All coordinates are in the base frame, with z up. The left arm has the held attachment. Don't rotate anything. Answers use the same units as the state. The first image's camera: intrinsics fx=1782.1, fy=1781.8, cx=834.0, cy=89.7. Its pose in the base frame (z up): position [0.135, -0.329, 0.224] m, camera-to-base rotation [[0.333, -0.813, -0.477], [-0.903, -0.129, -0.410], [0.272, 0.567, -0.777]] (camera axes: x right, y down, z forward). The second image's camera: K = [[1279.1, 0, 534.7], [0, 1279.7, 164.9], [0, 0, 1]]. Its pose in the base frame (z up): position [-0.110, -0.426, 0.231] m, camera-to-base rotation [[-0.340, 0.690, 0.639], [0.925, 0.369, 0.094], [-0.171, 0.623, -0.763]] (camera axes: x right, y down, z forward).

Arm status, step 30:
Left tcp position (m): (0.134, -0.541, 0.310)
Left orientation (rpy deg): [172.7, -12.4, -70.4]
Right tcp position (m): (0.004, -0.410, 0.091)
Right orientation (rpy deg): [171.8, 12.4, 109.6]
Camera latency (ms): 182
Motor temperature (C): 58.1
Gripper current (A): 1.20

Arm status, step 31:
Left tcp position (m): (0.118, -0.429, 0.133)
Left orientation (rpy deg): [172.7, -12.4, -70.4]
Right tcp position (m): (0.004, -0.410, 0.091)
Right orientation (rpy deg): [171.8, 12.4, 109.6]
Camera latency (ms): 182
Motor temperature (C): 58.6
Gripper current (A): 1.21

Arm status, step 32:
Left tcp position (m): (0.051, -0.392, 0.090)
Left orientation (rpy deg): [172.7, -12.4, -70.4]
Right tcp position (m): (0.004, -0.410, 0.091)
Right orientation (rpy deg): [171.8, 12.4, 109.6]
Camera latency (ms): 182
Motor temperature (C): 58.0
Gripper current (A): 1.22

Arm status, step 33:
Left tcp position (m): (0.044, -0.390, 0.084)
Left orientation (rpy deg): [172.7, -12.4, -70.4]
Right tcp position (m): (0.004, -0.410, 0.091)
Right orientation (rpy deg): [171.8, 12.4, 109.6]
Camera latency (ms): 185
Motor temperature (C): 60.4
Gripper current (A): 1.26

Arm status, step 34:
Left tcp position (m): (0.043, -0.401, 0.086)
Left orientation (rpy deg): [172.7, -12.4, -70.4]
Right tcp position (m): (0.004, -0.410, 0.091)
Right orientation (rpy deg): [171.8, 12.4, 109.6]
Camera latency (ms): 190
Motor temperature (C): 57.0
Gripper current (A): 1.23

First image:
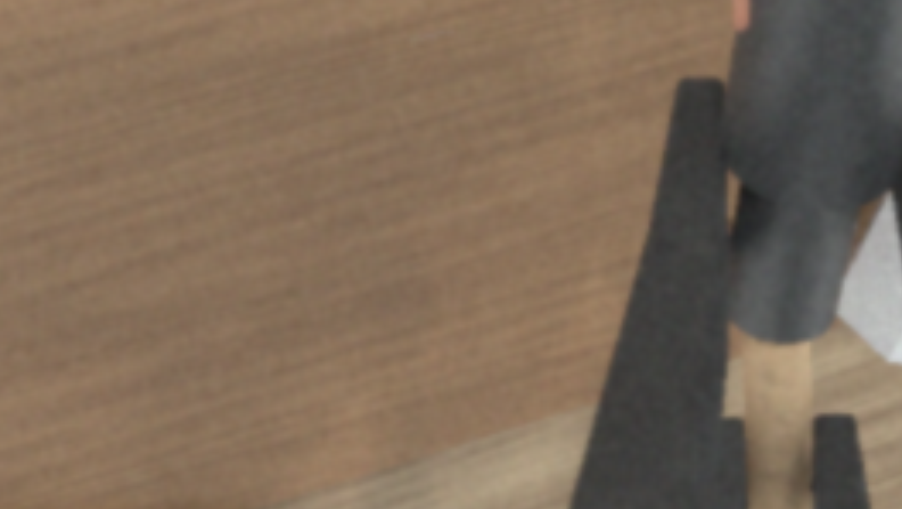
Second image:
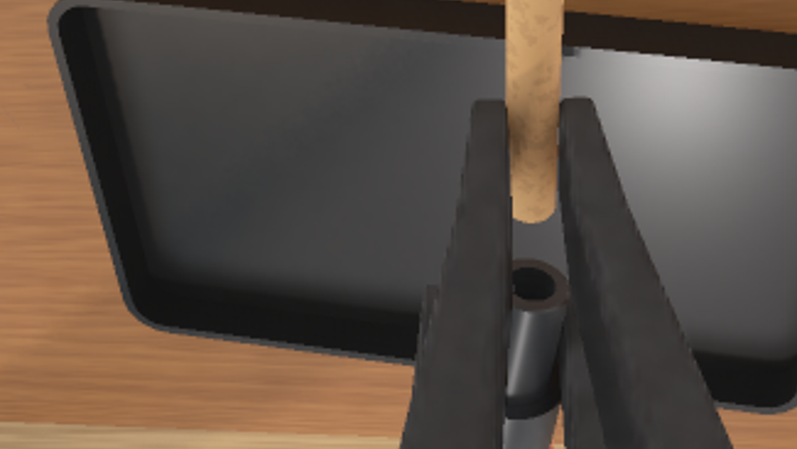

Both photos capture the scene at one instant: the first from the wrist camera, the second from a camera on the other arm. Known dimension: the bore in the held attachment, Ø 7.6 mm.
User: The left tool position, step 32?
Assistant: (0.051, -0.392, 0.090)

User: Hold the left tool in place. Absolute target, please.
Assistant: (0.043, -0.401, 0.086)
